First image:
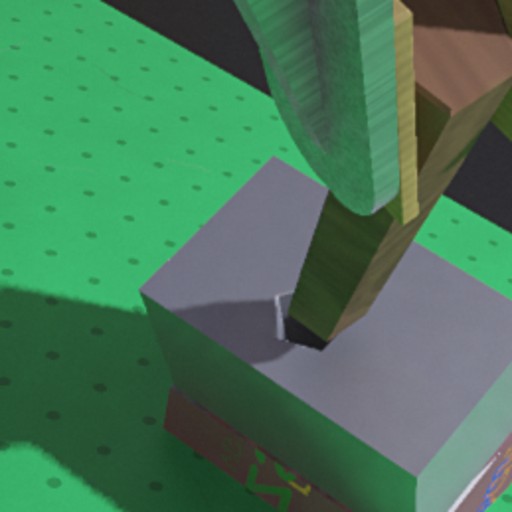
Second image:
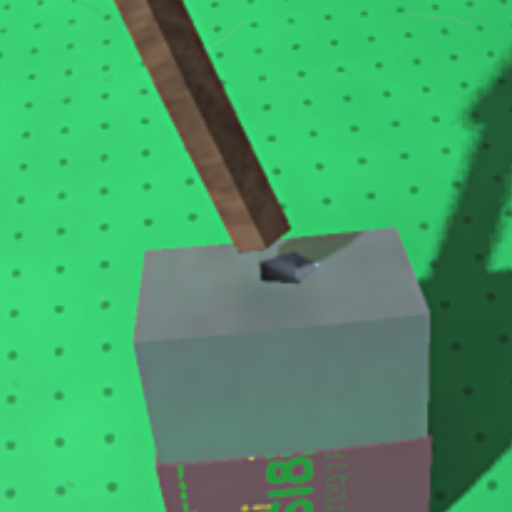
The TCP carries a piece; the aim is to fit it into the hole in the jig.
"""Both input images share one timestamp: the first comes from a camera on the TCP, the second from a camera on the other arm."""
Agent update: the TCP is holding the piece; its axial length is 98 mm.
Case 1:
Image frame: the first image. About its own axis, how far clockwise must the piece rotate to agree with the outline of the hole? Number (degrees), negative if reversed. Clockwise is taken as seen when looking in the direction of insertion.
-14
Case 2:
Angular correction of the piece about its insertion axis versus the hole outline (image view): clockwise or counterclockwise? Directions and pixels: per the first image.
counterclockwise
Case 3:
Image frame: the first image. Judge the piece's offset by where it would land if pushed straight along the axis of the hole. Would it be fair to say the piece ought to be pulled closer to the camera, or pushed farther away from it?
pushed
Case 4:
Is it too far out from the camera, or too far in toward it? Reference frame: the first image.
Too far in toward the camera, 3.3 mm.
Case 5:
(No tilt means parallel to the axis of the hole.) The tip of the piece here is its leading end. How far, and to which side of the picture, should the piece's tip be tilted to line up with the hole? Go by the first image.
8° to the right
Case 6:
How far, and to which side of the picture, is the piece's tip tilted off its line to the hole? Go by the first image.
8° to the left
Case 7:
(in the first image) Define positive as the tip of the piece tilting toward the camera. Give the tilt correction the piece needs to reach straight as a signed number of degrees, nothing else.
20
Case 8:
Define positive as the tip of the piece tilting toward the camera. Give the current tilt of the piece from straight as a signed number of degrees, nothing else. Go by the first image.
-20
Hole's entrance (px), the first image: (310, 316)
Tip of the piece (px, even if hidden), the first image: (326, 301)
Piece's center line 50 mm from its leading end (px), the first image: (369, 209)
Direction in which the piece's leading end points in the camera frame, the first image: [-0.18, 0.09, 0.98]
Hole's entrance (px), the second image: (286, 268)
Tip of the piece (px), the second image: (265, 238)
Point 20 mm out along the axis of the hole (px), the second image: (280, 197)
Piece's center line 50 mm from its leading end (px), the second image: (175, 55)
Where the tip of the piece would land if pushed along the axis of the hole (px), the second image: (267, 269)
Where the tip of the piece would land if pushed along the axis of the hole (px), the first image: (329, 328)
